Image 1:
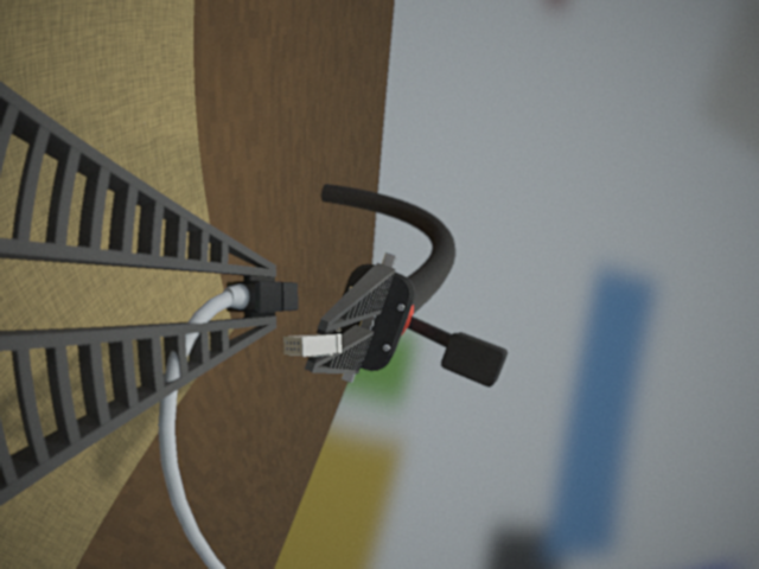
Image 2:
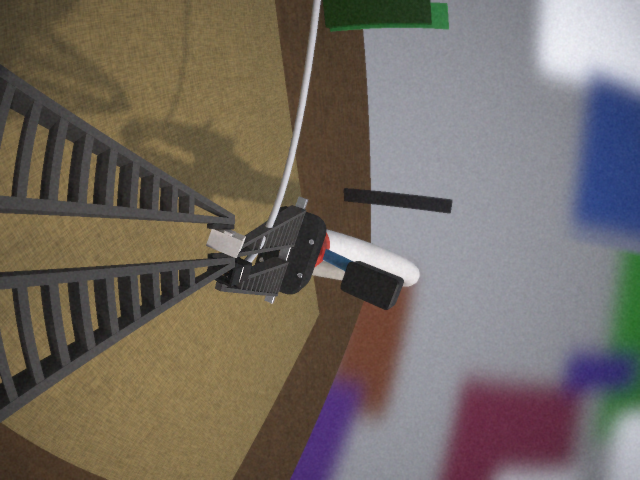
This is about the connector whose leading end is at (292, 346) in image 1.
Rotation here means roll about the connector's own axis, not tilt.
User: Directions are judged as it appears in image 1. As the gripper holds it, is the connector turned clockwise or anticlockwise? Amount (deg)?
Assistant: 22° anticlockwise
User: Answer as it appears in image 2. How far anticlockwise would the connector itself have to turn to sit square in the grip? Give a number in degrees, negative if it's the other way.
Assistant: 22
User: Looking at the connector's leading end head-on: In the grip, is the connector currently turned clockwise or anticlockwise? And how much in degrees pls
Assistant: 22° anticlockwise
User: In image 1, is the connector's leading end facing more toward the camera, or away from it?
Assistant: toward
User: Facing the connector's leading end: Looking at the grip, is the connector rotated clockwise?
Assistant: no
